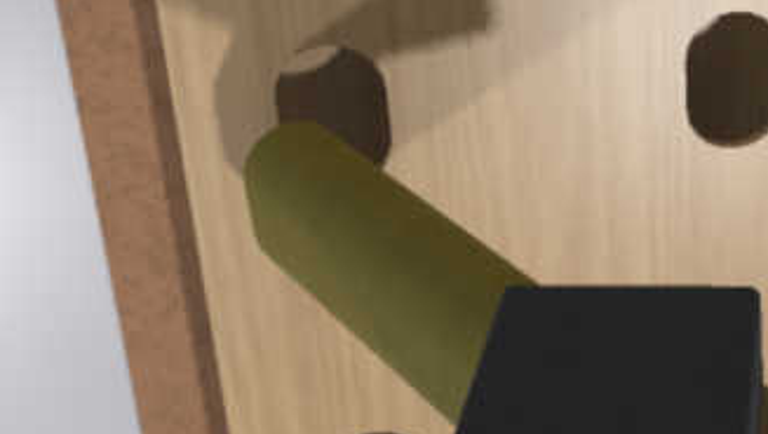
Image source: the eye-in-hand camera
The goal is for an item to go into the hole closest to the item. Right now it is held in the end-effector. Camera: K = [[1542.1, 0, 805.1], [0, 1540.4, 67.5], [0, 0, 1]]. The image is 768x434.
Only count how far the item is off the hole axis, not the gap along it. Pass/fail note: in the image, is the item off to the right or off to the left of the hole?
Off to the left
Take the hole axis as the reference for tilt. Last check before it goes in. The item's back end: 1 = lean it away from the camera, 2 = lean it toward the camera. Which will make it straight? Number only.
1
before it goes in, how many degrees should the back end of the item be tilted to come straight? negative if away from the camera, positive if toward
-6°
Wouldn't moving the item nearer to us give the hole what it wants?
Yes
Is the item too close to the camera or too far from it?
Too far
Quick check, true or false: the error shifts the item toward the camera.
False
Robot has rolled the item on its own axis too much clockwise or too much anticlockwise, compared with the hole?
anticlockwise
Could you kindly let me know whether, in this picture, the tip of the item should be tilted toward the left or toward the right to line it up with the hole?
The tip should be tilted toward the right.
